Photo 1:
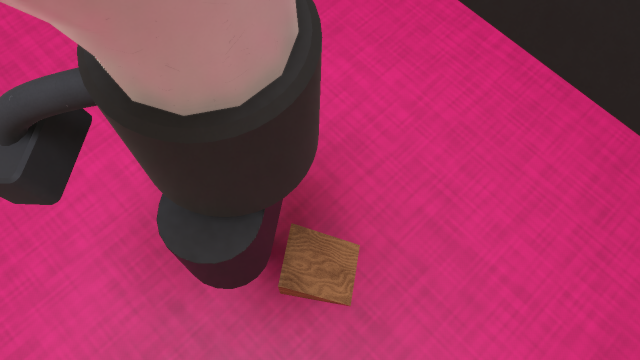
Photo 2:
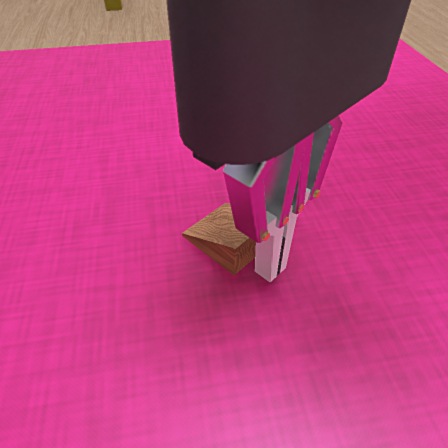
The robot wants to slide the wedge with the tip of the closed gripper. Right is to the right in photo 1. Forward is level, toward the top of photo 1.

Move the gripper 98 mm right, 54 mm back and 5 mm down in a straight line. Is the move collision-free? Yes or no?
No
